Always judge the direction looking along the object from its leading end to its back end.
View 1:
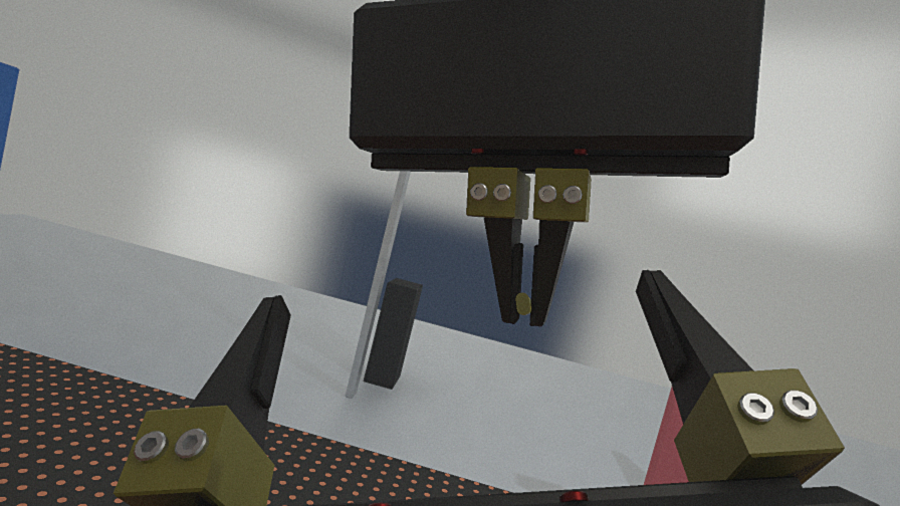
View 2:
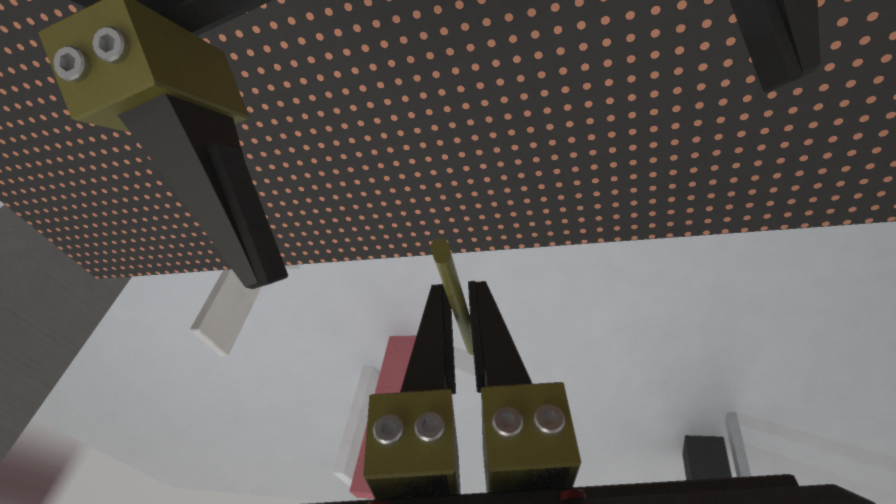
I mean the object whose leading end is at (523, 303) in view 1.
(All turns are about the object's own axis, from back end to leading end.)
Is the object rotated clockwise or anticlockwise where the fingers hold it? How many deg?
anticlockwise, 12°
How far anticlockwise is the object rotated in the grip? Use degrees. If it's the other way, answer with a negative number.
+12
